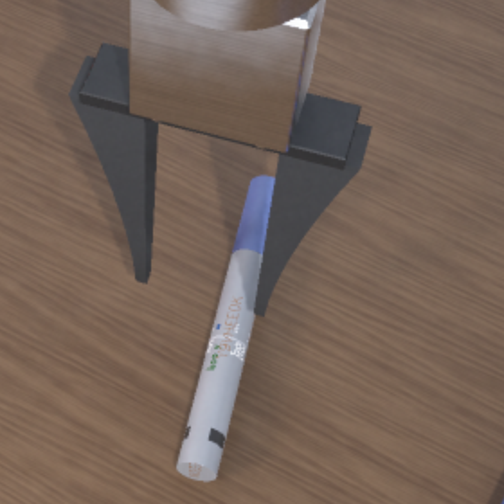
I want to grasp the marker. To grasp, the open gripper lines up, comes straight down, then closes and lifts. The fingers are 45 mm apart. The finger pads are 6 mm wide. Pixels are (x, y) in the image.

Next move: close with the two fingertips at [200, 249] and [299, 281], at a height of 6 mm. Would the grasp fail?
No.
